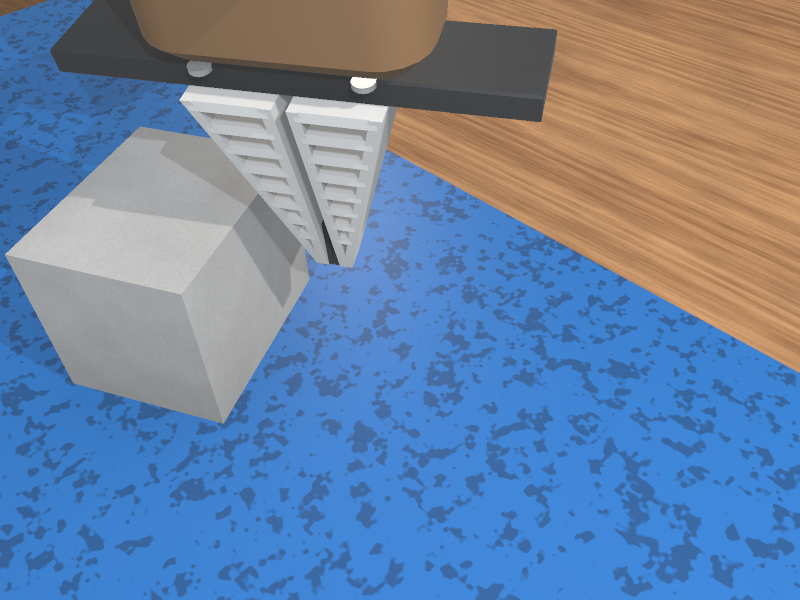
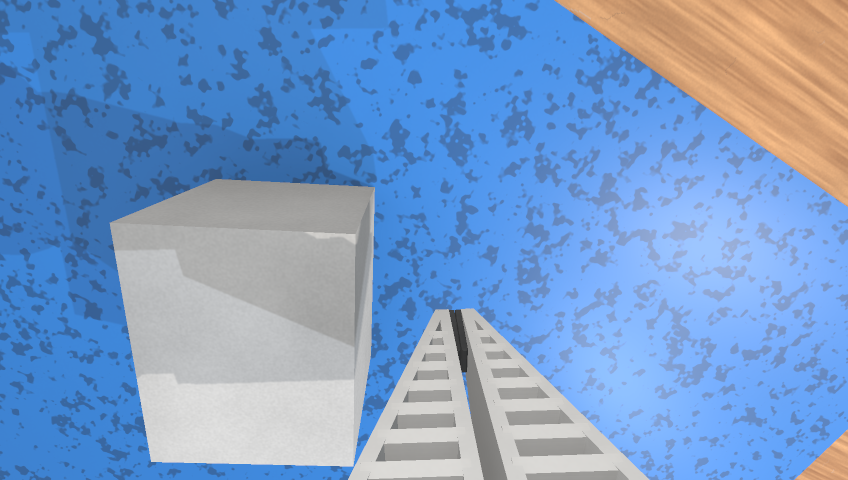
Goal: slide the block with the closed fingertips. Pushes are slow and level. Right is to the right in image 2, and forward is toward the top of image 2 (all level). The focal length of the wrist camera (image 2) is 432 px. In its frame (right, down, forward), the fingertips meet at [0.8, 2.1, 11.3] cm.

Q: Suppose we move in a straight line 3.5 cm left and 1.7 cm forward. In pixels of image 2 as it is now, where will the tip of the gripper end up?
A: [314, 259]

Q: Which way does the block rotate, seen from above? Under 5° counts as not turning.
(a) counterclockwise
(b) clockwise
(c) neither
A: a

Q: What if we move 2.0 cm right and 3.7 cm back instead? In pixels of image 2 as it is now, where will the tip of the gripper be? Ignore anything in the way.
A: [518, 432]

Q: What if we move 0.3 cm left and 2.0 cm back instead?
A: [442, 385]

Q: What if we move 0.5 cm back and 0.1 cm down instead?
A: [453, 334]

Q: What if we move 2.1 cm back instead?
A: [452, 388]
